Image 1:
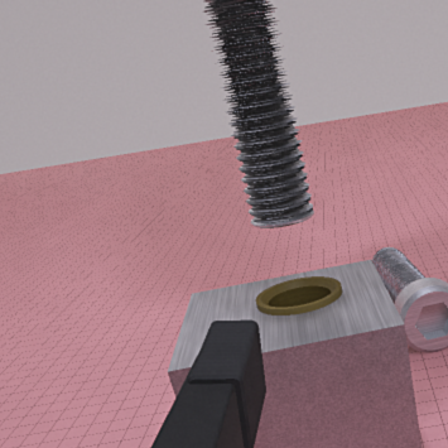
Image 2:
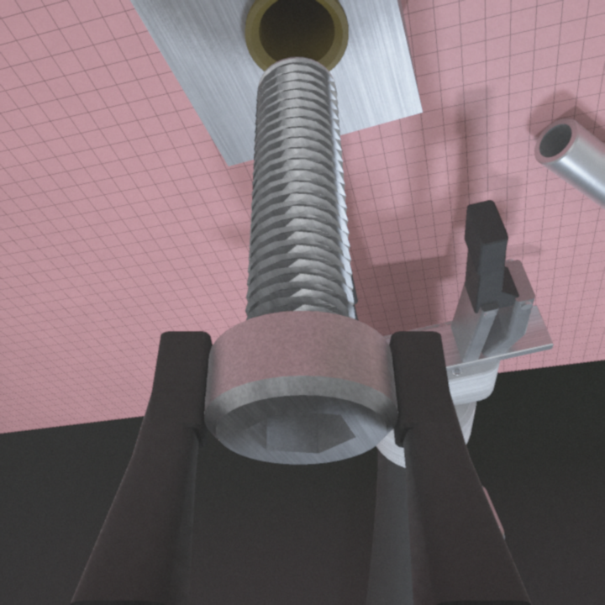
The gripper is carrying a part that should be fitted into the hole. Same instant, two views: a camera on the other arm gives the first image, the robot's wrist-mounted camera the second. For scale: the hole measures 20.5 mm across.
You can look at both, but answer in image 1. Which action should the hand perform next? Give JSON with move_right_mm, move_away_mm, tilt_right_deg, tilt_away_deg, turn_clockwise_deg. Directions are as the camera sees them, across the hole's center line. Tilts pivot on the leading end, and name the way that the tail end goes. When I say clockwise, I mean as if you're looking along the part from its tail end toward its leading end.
{"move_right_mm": 0.0, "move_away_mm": -0.1, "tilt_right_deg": 0, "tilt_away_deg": 0, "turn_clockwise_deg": 0}
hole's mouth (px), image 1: (298, 291)
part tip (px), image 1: (283, 219)
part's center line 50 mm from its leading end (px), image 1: (246, 40)
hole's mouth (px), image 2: (296, 37)
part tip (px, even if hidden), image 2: (296, 91)
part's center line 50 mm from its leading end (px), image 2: (299, 248)
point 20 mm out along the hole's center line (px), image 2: (296, 82)
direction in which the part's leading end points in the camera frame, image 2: [-0.01, -0.81, 0.59]
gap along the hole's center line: 2.37 cm
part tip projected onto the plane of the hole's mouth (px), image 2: (296, 36)
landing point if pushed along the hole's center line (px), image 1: (298, 291)
